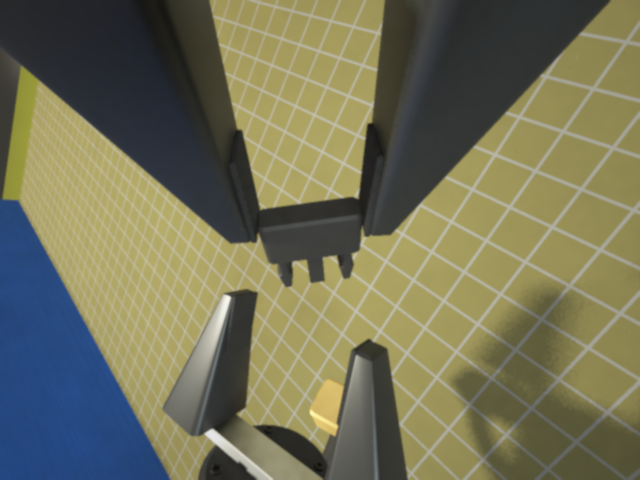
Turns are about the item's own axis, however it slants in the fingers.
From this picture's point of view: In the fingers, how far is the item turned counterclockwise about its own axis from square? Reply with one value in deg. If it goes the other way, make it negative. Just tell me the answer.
4
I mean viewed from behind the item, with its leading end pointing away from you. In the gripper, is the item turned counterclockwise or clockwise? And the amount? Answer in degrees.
4° counterclockwise
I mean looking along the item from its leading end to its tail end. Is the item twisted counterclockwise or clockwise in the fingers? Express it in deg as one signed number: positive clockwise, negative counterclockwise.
4
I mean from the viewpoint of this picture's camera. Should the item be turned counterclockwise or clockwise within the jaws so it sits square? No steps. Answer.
Clockwise
